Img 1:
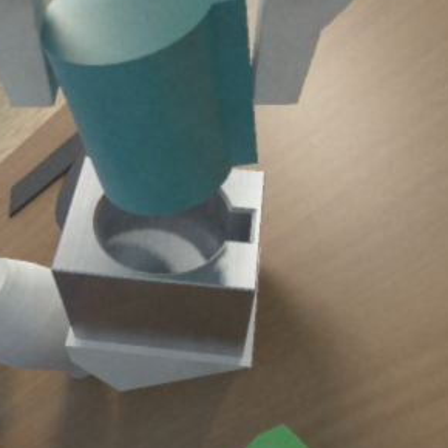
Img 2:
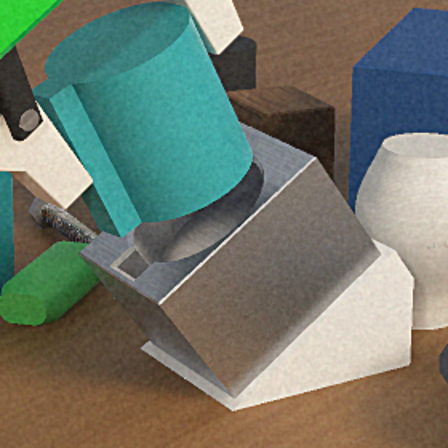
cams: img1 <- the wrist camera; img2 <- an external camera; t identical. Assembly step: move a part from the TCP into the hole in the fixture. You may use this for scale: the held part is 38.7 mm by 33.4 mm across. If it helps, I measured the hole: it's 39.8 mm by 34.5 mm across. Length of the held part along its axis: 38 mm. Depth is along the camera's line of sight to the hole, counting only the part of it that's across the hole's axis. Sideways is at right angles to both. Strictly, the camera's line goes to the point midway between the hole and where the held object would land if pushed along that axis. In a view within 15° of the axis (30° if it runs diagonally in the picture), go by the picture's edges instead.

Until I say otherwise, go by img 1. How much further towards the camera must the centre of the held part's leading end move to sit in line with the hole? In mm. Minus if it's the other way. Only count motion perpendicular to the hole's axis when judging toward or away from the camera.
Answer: 6.5
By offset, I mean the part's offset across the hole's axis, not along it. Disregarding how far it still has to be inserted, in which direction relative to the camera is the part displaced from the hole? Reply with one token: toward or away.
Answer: away
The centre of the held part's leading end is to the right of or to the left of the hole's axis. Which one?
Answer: Right
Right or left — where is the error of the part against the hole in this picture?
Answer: Right
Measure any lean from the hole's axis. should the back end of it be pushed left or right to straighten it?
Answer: right
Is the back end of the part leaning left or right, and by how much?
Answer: Left, 10°
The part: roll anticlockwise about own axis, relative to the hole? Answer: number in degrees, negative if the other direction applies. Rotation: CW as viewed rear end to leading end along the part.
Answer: 7
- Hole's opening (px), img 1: (163, 217)
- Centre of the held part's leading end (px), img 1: (165, 163)
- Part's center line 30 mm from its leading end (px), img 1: (135, 45)
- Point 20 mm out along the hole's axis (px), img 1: (160, 156)
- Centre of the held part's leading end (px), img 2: (183, 178)
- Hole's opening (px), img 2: (195, 205)
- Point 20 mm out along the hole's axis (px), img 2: (151, 145)
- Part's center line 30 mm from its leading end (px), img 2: (131, 69)
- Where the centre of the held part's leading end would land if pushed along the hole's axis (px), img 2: (209, 213)
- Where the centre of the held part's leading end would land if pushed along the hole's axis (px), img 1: (167, 198)
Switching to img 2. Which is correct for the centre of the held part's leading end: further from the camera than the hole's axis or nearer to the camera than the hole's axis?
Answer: Nearer
